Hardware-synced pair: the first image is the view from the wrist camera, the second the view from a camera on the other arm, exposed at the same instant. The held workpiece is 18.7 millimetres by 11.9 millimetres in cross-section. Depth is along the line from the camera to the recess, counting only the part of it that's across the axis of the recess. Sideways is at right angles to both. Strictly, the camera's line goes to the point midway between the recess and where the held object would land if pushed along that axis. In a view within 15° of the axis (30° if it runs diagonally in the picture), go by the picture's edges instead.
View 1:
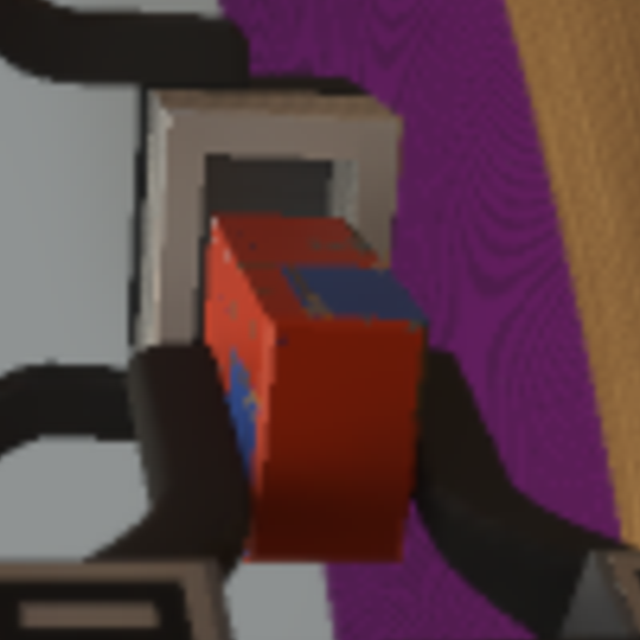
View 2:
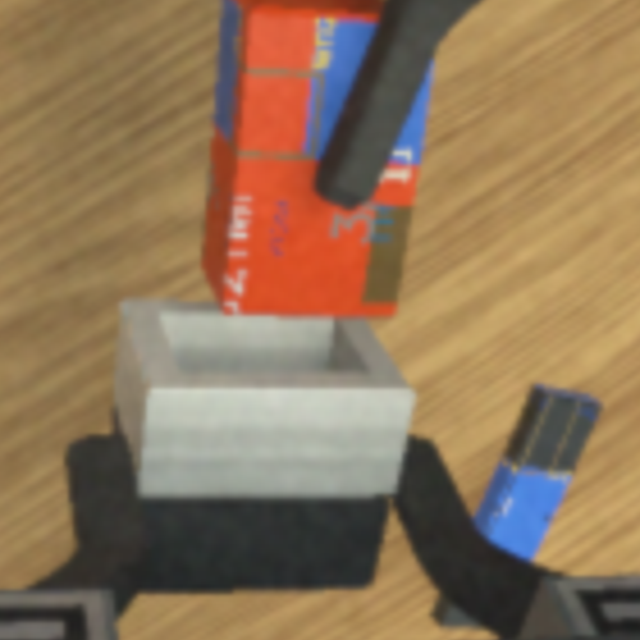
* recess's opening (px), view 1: [274, 270]
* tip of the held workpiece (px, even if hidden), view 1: [270, 317]
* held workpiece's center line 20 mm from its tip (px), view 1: [310, 392]
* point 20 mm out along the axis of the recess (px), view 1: [313, 335]
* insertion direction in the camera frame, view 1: [0.06, -0.32, 0.94]
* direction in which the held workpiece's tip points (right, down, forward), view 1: [0.06, -0.32, 0.94]
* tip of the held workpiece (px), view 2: [295, 295]
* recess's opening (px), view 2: [262, 341]
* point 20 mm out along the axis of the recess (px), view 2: [283, 167]
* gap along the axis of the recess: 0.0061 m
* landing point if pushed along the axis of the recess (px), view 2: [288, 346]
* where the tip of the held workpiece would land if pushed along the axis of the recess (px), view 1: [260, 298]

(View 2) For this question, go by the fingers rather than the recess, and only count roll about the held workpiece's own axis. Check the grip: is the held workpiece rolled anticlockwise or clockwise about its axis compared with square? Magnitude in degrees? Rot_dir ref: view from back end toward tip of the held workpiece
0.0°

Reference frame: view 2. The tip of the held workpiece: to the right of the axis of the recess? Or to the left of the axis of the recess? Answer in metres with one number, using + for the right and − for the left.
0.0029

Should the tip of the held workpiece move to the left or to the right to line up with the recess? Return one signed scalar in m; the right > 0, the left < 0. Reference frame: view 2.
-0.0029

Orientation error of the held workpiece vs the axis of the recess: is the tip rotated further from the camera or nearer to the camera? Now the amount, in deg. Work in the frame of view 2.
0.0°
